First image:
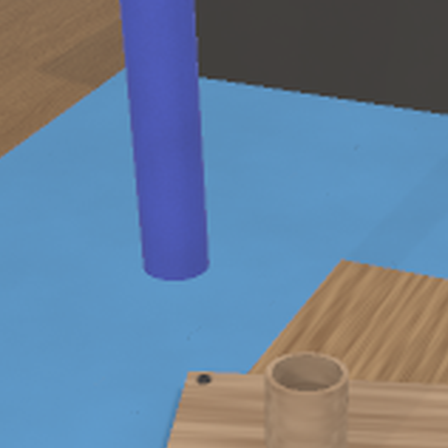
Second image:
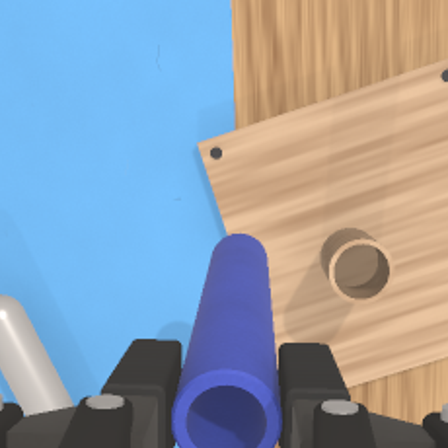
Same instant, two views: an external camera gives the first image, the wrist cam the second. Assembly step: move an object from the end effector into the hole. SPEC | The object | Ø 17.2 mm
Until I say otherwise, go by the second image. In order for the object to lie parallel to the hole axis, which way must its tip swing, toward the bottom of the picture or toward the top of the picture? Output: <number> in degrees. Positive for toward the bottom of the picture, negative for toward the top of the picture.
2.8
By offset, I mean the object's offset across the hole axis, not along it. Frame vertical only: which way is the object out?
Toward the top
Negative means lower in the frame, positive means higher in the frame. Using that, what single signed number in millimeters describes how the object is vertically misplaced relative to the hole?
+6.3 mm
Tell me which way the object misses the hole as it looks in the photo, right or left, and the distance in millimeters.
Left, 40.0 millimeters
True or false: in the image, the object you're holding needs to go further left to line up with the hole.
False
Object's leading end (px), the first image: (176, 264)
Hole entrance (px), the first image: (307, 372)
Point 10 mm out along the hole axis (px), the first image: (307, 338)
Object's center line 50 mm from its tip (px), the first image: (162, 80)
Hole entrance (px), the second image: (361, 271)
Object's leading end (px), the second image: (239, 261)
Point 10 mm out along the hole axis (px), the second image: (365, 276)
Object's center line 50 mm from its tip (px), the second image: (236, 300)
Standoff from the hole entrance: 19.7 mm
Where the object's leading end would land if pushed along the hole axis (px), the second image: (240, 252)
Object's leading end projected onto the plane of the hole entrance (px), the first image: (179, 330)
